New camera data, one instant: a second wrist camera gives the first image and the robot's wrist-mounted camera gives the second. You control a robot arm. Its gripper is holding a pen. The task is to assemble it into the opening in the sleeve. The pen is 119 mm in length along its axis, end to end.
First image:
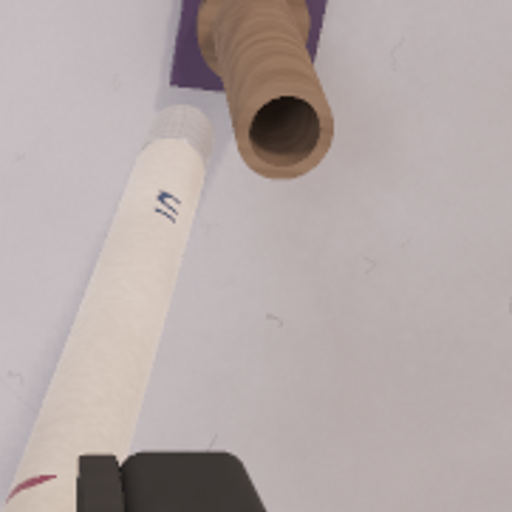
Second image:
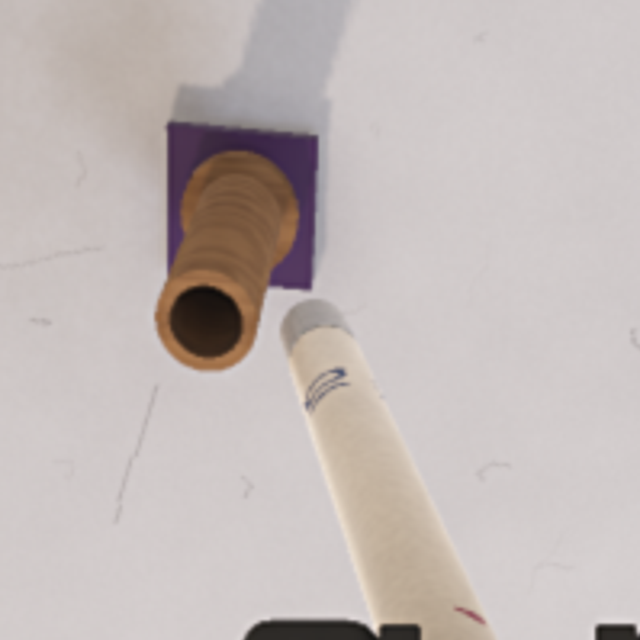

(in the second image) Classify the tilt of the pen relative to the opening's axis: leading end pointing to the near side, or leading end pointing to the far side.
Far side

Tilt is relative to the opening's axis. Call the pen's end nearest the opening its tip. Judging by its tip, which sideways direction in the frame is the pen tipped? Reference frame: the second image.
Left

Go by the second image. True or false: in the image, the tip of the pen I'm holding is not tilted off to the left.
False

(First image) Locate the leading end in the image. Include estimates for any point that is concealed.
(181, 135)

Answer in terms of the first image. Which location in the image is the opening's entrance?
(284, 131)

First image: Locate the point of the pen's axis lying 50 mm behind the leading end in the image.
(116, 334)

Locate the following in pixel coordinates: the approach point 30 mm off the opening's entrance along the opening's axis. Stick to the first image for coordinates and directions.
(314, 228)

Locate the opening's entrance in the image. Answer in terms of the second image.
(206, 322)

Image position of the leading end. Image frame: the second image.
(313, 332)

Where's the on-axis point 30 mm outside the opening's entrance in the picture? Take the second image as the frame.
(175, 420)

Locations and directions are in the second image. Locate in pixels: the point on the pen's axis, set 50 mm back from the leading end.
(380, 498)

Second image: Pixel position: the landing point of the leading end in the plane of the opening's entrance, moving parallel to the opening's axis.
(315, 323)

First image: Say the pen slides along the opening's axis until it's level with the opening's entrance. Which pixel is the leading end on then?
(180, 127)
